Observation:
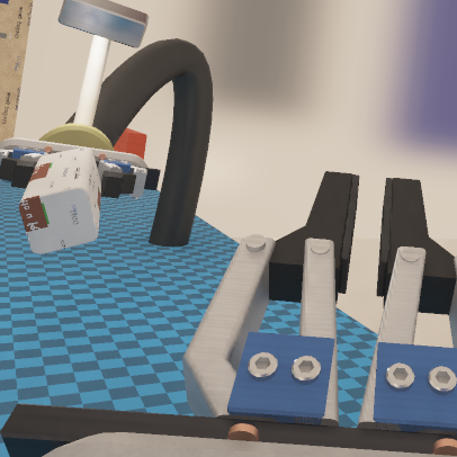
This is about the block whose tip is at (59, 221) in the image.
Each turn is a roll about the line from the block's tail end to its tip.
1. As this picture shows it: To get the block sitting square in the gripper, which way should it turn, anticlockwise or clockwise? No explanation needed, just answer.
clockwise
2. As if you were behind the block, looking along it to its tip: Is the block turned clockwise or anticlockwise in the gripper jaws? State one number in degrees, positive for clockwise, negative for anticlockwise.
23
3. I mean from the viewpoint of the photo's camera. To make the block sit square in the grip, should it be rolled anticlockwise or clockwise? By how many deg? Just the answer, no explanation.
clockwise, 23°
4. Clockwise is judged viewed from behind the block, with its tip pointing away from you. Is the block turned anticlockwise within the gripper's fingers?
no
